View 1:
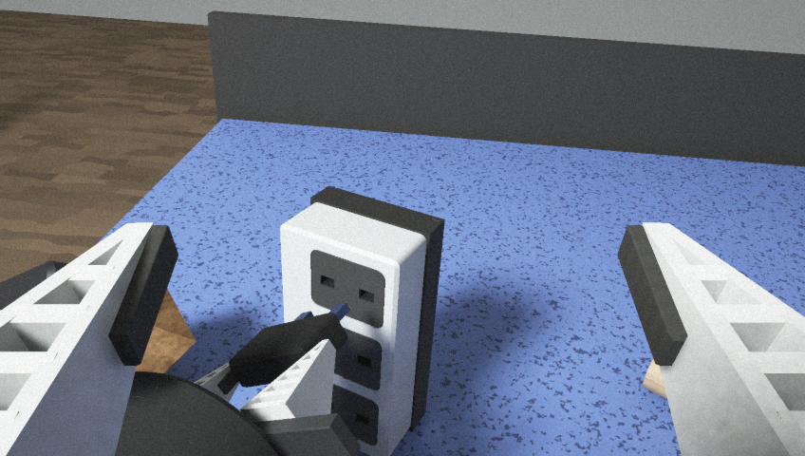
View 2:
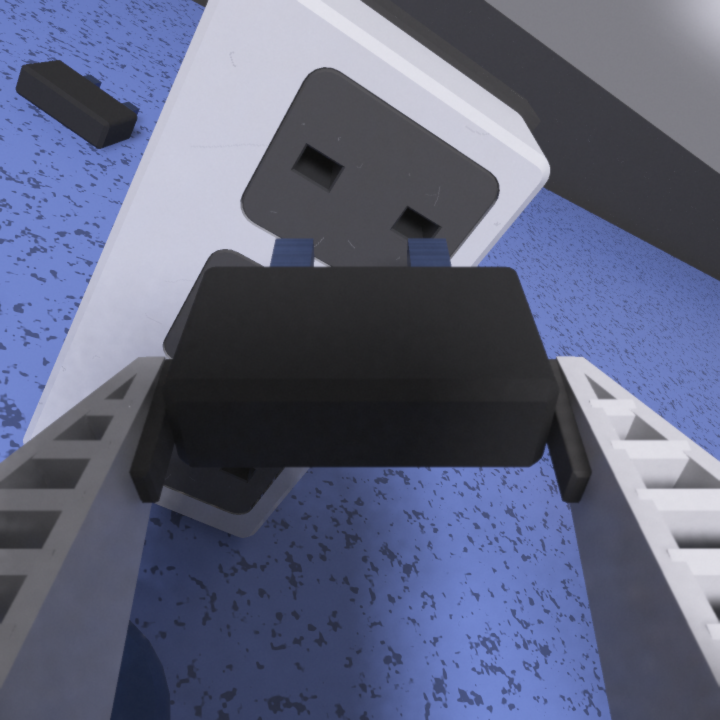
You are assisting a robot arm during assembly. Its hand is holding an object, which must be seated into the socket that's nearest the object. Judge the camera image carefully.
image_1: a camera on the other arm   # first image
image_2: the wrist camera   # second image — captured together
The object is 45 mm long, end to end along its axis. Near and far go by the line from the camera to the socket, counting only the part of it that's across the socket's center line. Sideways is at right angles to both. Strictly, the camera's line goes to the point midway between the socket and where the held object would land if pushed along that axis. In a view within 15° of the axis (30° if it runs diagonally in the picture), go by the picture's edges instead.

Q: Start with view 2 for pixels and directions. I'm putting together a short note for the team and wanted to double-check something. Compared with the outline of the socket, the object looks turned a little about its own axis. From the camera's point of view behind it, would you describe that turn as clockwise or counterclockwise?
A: Counterclockwise
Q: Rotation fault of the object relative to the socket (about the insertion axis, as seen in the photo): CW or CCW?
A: CCW
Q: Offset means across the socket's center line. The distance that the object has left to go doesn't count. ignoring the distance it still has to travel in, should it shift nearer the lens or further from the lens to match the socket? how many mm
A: nearer the lens, 1.4 mm
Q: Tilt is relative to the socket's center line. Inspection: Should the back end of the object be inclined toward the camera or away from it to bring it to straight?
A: The back end should be inclined 2° toward the camera.
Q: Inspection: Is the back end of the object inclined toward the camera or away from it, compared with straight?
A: The back end is inclined 2° away from the camera.
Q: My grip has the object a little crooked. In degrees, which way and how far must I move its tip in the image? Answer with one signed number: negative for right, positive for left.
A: -2°
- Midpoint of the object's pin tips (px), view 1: (325, 310)
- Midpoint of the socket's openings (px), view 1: (346, 289)
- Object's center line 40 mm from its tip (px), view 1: (275, 364)
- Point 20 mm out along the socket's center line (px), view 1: (323, 310)
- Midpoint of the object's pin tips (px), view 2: (360, 247)
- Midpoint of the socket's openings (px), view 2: (368, 199)
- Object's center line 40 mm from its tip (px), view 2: (360, 409)
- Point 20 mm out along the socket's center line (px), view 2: (365, 246)
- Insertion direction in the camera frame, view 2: [0.03, -0.59, 0.80]
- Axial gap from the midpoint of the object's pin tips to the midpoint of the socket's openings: 17.7 mm
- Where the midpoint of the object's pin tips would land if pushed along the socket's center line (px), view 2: (363, 205)
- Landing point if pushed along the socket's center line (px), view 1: (346, 291)
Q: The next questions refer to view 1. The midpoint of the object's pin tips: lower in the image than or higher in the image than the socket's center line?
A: Lower
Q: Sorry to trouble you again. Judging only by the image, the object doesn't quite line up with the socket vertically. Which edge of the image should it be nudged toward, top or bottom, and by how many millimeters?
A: Top, 0.9 mm
